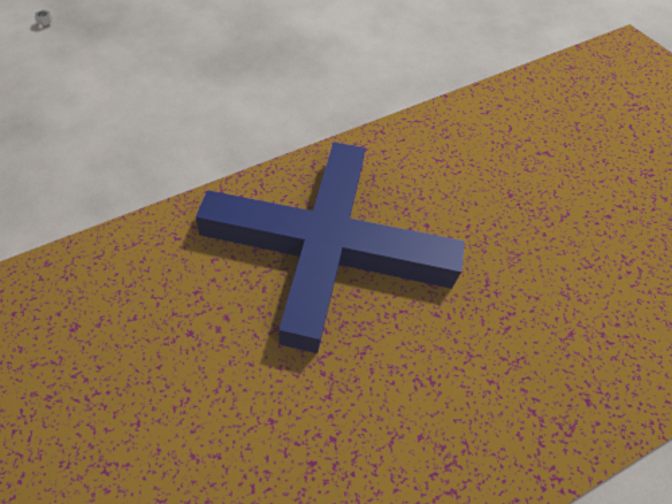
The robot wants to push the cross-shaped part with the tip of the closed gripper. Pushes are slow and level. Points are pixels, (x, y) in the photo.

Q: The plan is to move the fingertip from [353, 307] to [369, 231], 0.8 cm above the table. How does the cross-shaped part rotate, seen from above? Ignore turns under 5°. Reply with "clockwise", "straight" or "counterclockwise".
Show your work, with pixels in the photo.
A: In the photo, it goes mostly up.
The center of mass is at [326, 237].
The push's line passes right of the center of mass.
Pushing up, right of the center of mass, turns it counterclockwise.
Answer: counterclockwise
